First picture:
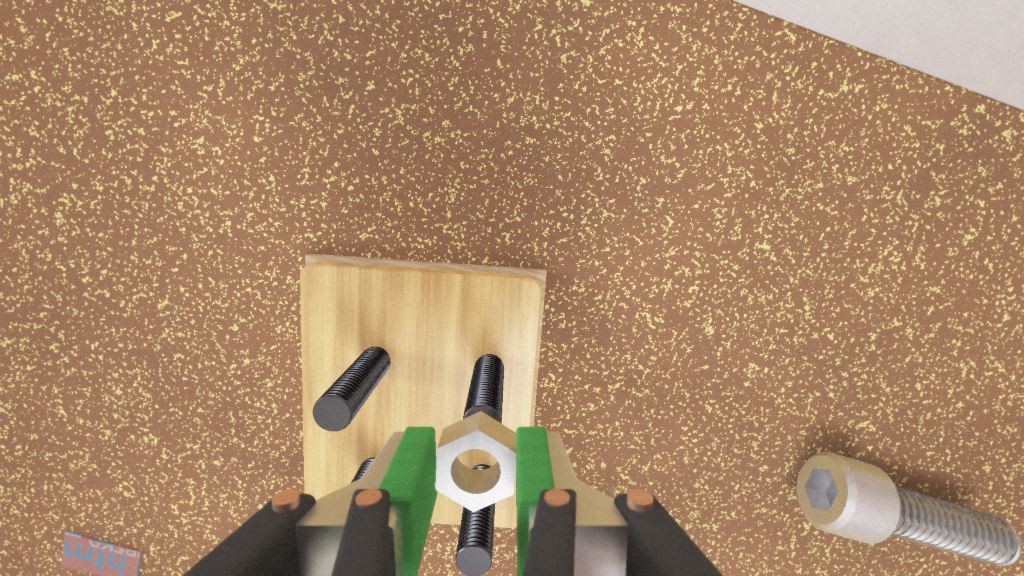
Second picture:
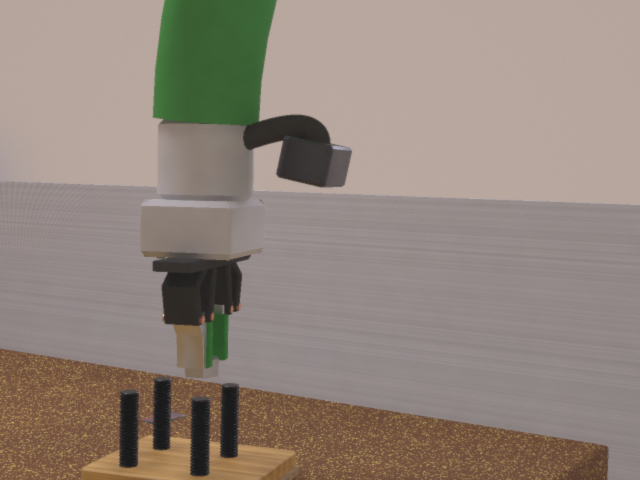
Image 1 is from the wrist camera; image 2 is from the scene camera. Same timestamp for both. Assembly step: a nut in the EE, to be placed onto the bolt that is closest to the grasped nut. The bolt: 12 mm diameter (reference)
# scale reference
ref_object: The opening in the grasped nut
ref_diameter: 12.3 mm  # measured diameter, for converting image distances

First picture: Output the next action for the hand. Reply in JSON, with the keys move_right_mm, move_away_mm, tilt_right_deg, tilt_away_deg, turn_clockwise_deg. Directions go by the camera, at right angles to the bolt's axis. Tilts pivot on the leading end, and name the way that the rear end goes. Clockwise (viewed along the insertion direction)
{"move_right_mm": 0.0, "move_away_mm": 0.0, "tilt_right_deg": 0, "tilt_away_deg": 0, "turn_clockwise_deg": 0}
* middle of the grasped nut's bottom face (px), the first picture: (478, 449)
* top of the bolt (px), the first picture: (482, 423)
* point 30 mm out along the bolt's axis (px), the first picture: (473, 486)
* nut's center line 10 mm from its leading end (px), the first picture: (475, 471)
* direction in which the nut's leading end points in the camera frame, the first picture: [0.00, -0.20, 0.98]
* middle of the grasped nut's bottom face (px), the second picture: (201, 374)
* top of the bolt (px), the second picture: (200, 398)
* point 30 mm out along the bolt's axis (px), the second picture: (201, 348)
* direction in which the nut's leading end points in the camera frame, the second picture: [-0.02, 1.00, 0.06]
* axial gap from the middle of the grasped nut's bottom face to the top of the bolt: 14 mm
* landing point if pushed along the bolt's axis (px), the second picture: (200, 398)
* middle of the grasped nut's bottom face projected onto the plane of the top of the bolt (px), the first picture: (482, 423)
